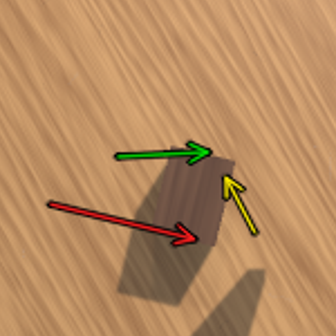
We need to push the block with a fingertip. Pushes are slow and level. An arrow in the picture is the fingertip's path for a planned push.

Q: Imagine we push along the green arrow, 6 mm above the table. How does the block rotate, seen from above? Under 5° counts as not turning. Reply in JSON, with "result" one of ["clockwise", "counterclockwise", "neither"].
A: {"result": "clockwise"}
